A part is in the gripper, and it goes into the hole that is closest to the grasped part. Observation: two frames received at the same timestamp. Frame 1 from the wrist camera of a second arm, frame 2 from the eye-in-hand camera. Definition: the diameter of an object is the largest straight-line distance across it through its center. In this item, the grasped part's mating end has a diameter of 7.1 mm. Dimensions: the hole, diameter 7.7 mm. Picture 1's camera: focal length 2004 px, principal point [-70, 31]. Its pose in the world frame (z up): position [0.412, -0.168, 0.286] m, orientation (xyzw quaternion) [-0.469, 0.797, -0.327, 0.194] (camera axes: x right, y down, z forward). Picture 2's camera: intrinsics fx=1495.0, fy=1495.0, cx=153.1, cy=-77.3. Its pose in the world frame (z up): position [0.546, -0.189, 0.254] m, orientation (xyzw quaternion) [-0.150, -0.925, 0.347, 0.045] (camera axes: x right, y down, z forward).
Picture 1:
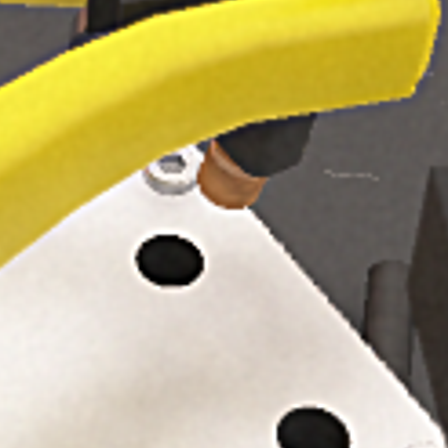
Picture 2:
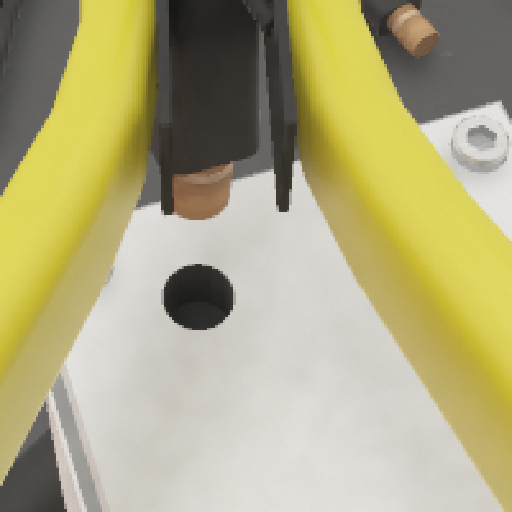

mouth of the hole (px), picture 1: [169, 260]
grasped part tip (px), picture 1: [226, 185]
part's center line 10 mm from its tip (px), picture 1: [254, 127]
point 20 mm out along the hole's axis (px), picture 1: [185, 143]
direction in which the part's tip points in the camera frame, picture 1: [-0.19, 0.68, 0.71]
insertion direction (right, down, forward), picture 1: [0.00, 0.70, 0.71]
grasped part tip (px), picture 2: [196, 195]
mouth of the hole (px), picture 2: [198, 296]
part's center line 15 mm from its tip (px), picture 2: [204, 92]
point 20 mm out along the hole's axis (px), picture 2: [198, 200]
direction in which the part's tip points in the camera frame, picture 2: [-0.04, 0.78, 0.62]
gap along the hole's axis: 11.7 mm
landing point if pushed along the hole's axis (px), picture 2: [195, 250]
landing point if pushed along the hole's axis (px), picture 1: [216, 252]
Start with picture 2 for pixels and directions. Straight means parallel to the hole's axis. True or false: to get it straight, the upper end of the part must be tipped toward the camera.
True
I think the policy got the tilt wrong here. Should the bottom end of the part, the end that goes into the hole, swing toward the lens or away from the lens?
away
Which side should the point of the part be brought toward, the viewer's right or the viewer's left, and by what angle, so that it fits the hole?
The viewer's right, 3.0°
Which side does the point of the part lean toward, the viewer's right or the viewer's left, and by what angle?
The viewer's left, 3.0°
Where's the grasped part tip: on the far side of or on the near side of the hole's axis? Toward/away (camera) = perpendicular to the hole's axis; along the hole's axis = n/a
far side
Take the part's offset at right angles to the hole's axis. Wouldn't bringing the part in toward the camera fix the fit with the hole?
Yes
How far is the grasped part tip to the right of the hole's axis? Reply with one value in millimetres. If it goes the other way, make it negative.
-0.3
